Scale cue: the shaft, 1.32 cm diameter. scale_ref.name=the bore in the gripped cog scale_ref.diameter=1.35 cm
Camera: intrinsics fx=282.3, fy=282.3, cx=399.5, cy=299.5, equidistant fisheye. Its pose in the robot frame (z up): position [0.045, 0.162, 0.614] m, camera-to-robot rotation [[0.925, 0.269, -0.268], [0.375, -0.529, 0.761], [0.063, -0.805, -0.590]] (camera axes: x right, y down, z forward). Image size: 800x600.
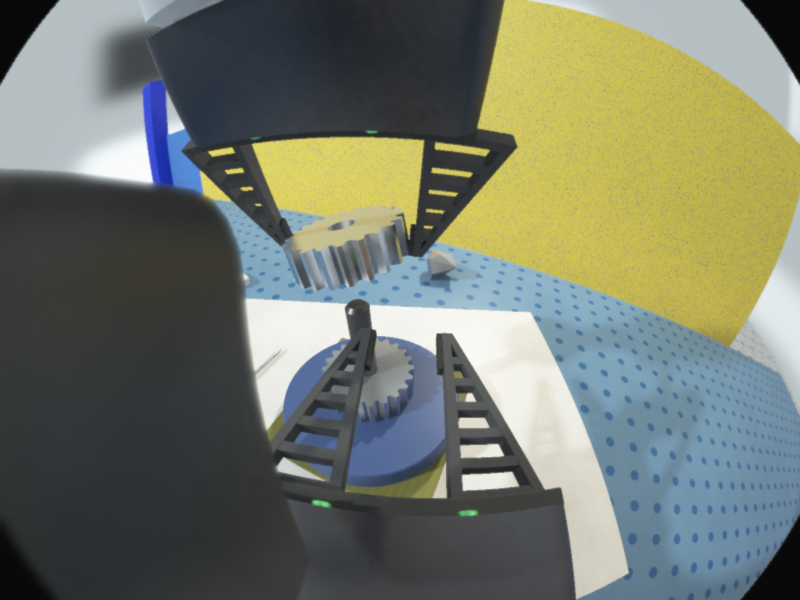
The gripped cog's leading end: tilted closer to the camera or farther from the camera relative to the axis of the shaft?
closer
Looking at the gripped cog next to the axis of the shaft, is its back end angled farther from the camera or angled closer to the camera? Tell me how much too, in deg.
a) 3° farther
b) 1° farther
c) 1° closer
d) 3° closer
a
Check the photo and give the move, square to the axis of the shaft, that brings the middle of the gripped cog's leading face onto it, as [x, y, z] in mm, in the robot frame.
[2.3, -4.2, 0.2]
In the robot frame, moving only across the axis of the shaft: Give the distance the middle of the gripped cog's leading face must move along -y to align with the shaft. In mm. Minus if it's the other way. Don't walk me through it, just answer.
4.2
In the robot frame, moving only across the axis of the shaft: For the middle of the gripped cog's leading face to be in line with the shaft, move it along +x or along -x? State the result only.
+x
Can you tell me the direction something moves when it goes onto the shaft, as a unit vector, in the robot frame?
[0.11, 0.00, -0.99]
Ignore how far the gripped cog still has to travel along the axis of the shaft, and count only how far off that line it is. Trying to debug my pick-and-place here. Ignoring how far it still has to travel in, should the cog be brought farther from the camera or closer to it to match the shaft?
Closer
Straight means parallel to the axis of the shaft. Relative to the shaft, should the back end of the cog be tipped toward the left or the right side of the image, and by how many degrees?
Toward the right side, 8 degrees
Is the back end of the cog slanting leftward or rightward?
It slants leftward.
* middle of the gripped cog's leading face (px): (351, 258)
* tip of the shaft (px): (356, 303)
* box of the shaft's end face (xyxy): [347, 298, 365, 309]
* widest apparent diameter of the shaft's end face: 18 px
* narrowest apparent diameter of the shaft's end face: 10 px
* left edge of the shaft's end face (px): (347, 305)
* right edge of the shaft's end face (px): (365, 302)
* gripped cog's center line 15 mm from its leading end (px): (342, 229)
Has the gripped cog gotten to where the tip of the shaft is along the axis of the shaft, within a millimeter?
no
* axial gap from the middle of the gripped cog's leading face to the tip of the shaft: 23.2 mm
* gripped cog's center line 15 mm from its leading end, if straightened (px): (347, 229)
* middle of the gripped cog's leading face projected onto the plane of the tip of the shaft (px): (356, 298)
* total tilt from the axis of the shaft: 9°
